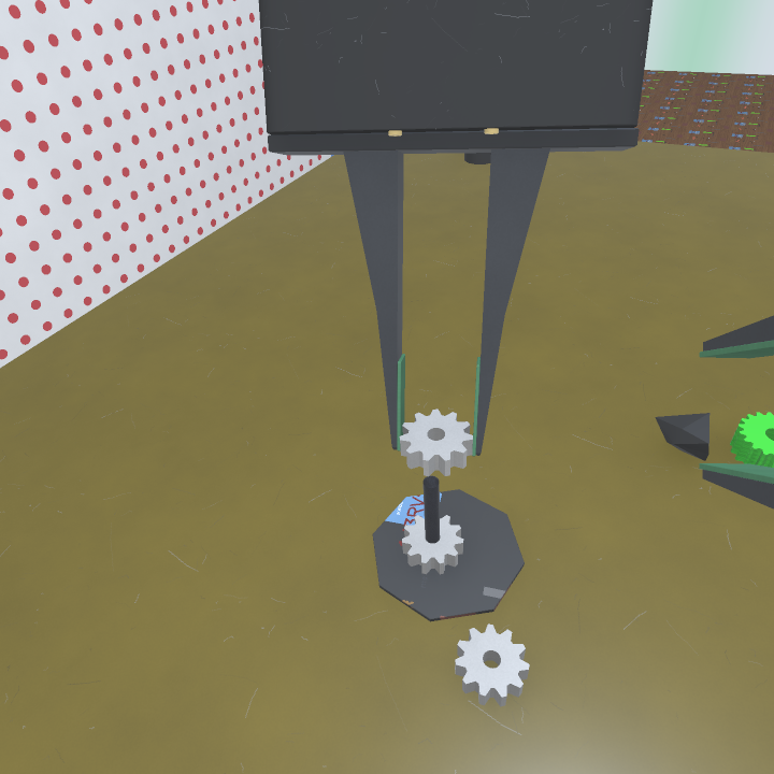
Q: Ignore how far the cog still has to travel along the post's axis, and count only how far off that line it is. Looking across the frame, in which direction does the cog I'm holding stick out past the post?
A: To the right.
